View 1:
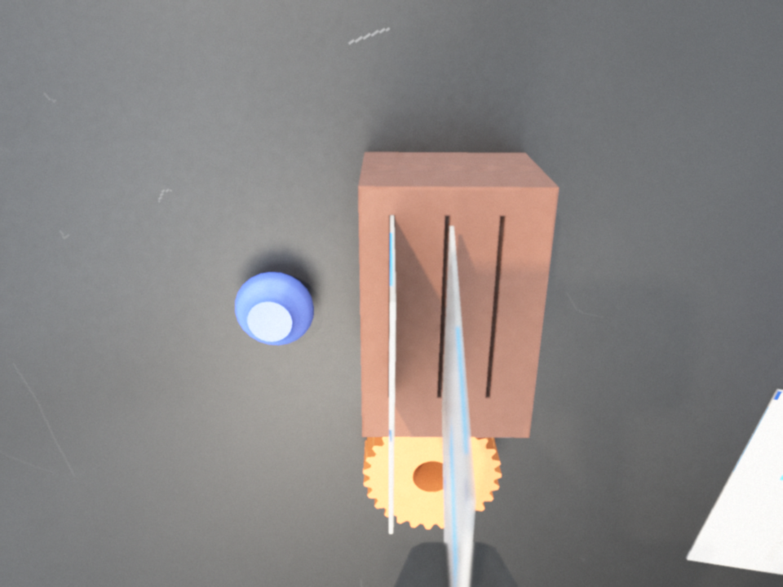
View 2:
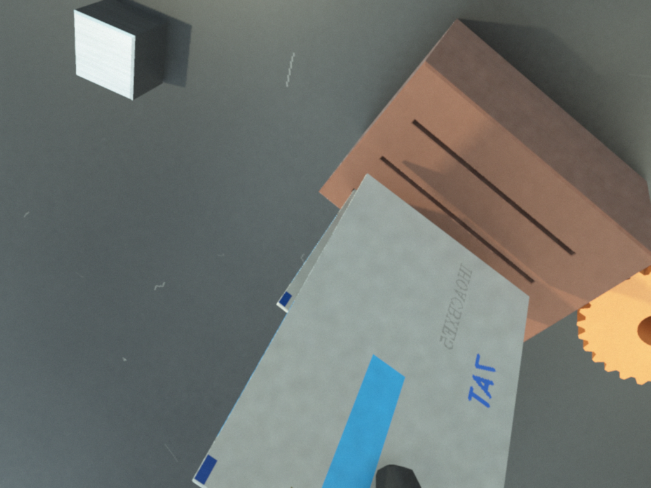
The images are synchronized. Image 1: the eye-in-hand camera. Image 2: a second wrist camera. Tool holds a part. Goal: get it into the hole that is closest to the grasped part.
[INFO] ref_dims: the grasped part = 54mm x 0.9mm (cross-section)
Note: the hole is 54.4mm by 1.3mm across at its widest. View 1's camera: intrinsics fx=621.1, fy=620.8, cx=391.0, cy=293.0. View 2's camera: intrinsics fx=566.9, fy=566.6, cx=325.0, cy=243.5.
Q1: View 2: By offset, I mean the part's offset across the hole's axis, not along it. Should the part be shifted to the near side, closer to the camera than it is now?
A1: No
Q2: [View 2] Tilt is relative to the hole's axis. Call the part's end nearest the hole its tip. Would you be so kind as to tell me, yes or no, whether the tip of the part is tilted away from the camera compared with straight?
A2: No
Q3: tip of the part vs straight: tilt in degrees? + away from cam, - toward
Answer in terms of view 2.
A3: -4.4°
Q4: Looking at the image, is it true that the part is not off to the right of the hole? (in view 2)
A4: Yes
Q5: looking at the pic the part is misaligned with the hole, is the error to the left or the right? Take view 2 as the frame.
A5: to the left
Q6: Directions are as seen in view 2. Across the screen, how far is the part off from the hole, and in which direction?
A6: 1 mm to the left
